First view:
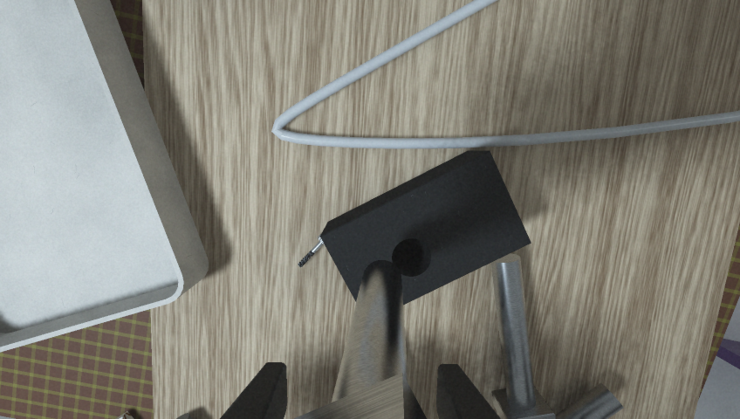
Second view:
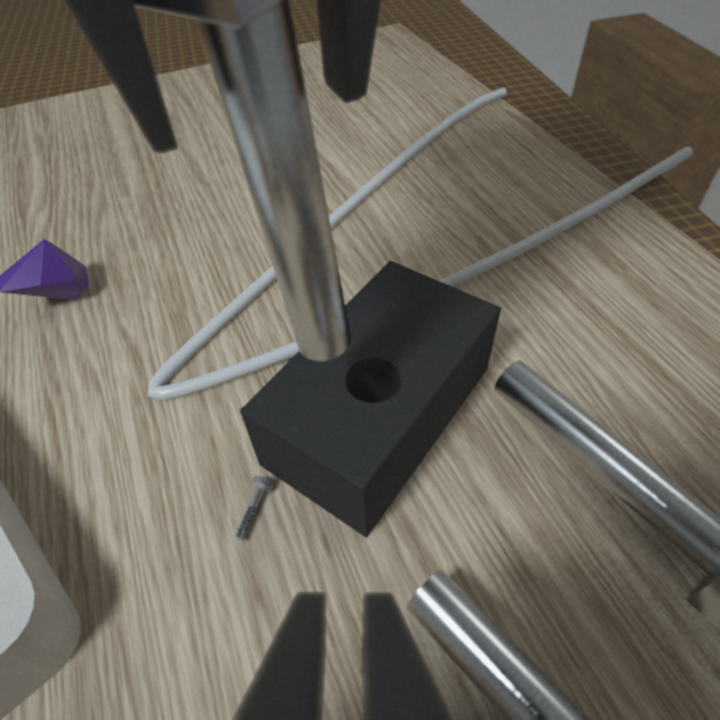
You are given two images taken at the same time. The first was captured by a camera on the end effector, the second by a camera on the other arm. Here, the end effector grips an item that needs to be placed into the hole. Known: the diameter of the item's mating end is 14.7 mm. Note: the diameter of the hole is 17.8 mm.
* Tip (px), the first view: (382, 278)
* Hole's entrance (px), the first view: (411, 257)
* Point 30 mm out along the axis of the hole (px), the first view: (421, 281)
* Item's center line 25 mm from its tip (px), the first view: (379, 306)
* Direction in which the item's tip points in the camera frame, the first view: [0.06, -0.16, 0.99]
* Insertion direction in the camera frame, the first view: [-0.01, -0.16, 0.99]
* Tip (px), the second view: (323, 339)
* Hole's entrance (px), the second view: (373, 379)
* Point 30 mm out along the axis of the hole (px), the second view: (371, 312)
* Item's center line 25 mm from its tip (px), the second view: (307, 270)
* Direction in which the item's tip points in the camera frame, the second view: [0.11, 0.61, 0.79]
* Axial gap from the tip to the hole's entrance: 27.1 mm
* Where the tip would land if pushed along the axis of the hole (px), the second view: (331, 398)
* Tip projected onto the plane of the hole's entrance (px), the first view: (379, 257)

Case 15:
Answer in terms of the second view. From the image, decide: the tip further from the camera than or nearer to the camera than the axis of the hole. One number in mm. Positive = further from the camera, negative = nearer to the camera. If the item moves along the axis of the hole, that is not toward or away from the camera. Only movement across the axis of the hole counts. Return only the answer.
-5.8

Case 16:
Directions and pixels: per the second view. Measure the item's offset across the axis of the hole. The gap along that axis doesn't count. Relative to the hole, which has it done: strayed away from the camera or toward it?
toward

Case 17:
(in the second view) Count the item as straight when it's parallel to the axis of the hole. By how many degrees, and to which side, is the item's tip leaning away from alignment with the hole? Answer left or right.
4 degrees, right

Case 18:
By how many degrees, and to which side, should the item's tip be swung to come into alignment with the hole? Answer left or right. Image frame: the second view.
4 degrees, left

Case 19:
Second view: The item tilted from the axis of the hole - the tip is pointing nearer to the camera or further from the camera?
Further

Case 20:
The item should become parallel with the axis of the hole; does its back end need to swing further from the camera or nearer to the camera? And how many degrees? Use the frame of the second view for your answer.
2° further

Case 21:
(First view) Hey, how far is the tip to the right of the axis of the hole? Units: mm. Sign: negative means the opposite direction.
-14.0

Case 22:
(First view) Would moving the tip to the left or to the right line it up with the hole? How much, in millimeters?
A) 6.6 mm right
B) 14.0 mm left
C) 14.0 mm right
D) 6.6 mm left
C
